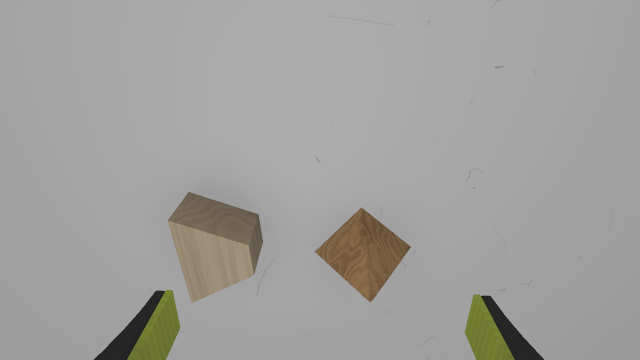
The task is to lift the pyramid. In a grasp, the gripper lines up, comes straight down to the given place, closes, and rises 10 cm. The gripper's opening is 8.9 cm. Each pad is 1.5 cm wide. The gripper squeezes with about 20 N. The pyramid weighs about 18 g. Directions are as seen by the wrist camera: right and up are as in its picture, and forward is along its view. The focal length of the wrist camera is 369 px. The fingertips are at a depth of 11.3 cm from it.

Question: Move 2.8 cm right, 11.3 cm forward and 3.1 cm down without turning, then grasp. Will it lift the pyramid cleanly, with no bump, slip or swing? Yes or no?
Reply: No

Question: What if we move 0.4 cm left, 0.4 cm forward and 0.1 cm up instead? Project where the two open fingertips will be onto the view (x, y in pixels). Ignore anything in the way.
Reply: [170, 301] and [451, 305]

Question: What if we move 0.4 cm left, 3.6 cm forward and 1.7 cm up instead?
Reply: [202, 234] and [423, 237]

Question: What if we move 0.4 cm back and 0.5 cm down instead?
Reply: [171, 331] and [474, 336]

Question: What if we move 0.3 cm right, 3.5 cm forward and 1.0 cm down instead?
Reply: [219, 302] and [440, 305]
